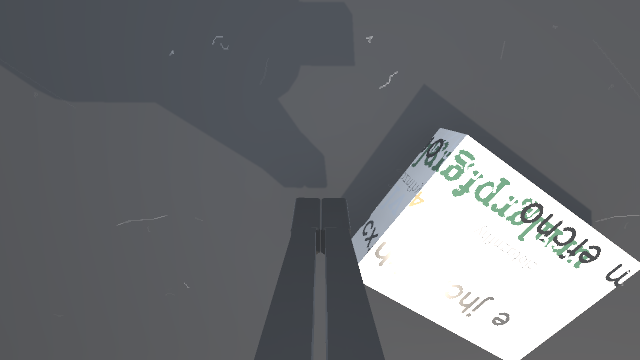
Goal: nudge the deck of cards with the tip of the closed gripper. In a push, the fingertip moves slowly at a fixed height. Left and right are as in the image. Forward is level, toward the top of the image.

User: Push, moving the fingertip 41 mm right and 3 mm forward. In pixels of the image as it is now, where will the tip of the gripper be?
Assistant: (426, 203)

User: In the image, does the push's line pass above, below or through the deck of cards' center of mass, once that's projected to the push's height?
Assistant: Above it

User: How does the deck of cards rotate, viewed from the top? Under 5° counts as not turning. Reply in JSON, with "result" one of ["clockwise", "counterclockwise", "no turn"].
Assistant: {"result": "clockwise"}

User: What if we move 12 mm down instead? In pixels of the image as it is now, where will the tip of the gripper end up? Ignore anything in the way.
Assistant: (321, 198)

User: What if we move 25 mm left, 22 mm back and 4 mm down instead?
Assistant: (262, 251)
